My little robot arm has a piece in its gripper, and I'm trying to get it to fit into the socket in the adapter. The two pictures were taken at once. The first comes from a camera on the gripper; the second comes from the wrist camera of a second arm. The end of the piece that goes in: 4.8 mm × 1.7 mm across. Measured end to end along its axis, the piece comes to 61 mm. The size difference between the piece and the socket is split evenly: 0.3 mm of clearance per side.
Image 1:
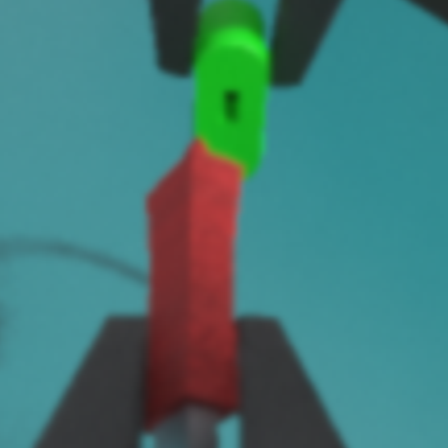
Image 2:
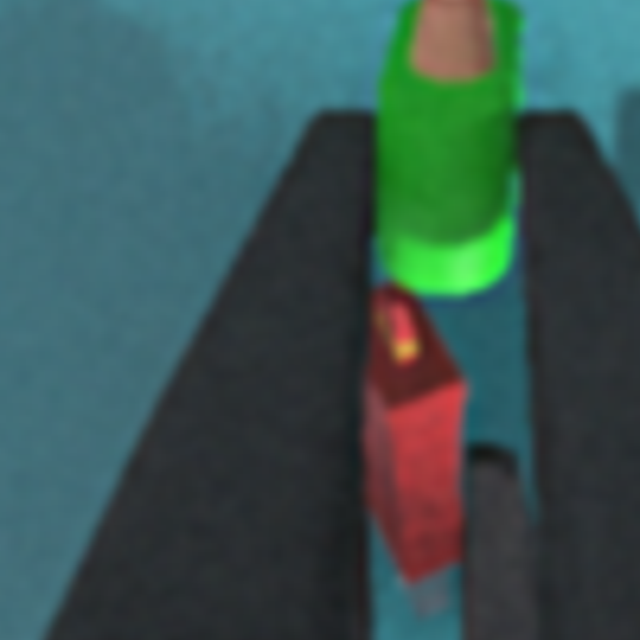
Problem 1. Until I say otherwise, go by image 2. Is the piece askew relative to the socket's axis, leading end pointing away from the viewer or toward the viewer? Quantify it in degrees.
toward, 18°
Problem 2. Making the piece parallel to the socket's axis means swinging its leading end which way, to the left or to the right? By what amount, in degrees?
right, 2°
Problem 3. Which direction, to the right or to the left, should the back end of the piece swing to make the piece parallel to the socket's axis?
left
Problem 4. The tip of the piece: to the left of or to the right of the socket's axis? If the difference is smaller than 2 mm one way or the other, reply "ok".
left
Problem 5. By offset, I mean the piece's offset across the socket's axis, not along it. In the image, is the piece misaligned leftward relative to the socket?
Yes
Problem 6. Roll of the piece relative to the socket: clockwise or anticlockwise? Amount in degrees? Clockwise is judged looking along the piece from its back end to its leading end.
Can't tell exactly from this view: somewhere between 49° clockwise and 15° clockwise. I'd look again from closer, or from another side.
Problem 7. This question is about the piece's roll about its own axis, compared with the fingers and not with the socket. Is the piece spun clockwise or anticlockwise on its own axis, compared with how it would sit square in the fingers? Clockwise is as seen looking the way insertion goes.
clockwise
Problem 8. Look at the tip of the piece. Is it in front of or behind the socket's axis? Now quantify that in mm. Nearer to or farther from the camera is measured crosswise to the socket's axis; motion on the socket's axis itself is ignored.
behind, 1.3 mm
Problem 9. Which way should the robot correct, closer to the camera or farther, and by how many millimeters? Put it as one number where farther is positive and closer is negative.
-1.3 mm
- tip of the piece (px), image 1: (194, 141)
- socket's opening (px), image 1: (231, 107)
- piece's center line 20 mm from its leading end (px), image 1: (190, 257)
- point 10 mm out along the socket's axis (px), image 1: (231, 142)
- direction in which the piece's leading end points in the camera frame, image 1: [0.02, -0.87, 0.48]
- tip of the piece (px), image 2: (392, 297)
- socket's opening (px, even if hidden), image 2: (451, 223)
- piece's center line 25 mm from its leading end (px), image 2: (405, 437)
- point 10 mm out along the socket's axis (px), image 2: (450, 315)
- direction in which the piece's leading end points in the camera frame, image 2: [-0.03, -0.67, -0.74]
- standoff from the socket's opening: 9.0 mm
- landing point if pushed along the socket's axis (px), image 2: (391, 215)
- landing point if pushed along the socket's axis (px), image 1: (195, 110)
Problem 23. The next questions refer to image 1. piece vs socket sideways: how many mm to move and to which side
5.4 mm, right
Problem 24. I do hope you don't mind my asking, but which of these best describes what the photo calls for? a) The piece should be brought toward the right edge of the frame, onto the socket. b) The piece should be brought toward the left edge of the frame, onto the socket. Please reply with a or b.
a
